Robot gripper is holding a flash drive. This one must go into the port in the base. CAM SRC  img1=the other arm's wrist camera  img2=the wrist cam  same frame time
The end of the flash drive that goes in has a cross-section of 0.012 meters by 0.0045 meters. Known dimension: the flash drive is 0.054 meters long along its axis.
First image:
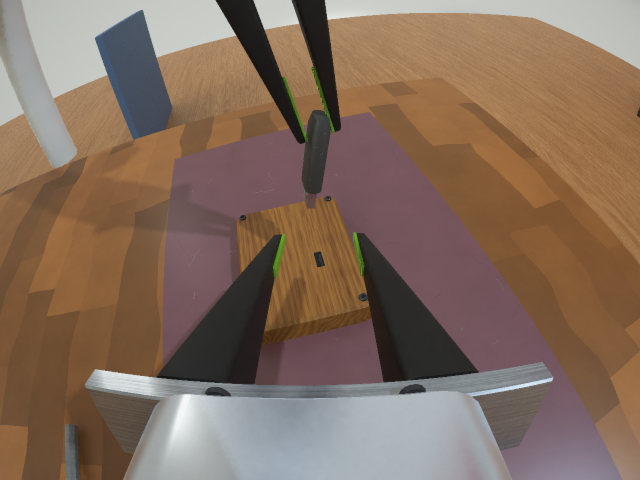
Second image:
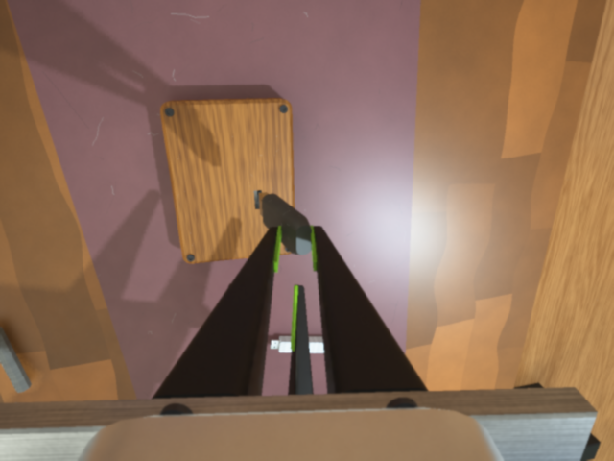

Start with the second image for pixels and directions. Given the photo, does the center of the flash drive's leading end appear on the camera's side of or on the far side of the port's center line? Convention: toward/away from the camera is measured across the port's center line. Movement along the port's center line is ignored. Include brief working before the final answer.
The second image: tip at (263, 203), port at (258, 199)
The first image: tip at (308, 202), port at (319, 259)
Let g be the gap along the axis, d the offset away from the second image's camera, and s the offset to the right in the second image
s ≈ 2.2 mm
In the second image it looks 2.4 mm out along the axis: 0.3 g + 0.95 d - 0.01 s = 2.4
In the first image it looks 32.7 mm out along the axis: 0.65 g - 0.73 d + 0.21 s = 32.7
Solving: g = 38.7 mm, d = -9.7 mm
Final answer: Camera's side
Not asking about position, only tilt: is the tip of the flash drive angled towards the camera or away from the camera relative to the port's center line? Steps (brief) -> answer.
Tip at (263, 203)
50 mm back along its center line: (300, 237)
If it were straight, that would be at (274, 240)
The difference has a component of 5.7 px away from the camera
At about 2.22 px/mm, that's 5.7 / 2.22 = 2.6 mm
Its tail end leans asin(2.6 / 50) = 3° that way, so its tip points towards the camera
Final answer: Towards
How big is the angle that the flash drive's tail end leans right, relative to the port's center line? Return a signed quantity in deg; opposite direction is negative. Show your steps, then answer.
Tip at (263, 203)
50 mm back along its center line: (300, 237)
If it were straight, that would be at (274, 240)
The difference has a component of 26.6 px right
At about 2.44 px/mm, that's 26.6 / 2.44 = 10.9 mm
Its tail end leans asin(10.9 / 50) = 13° that way, so its tip points left
Final answer: +13
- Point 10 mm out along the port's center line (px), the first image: (317, 248)
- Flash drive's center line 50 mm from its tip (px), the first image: (319, 122)
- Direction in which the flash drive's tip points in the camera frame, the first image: [-0.14, 0.71, 0.69]
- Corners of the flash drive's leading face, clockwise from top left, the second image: (258, 193), (266, 191), (267, 213), (259, 214)
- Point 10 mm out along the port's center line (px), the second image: (259, 204)
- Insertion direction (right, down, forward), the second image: [-0.20, -0.36, 0.91]
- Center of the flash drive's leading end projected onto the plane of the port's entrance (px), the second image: (257, 184)
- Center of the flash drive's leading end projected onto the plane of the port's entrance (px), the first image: (316, 247)
